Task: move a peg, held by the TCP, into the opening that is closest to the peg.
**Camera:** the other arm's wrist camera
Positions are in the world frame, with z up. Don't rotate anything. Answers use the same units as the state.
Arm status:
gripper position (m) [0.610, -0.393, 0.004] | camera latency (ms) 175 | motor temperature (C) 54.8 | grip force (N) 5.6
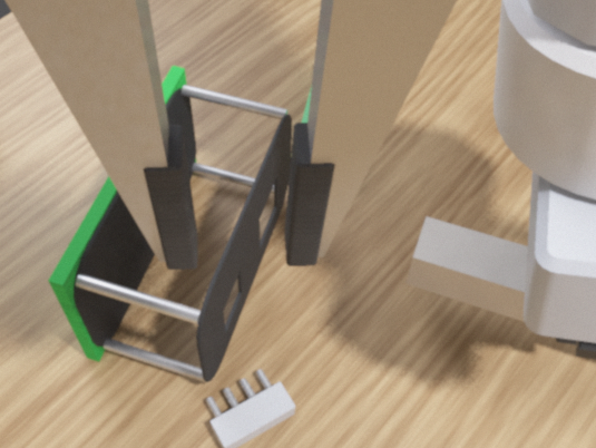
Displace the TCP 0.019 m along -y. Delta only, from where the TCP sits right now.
[0.000, -0.019, 0.000]
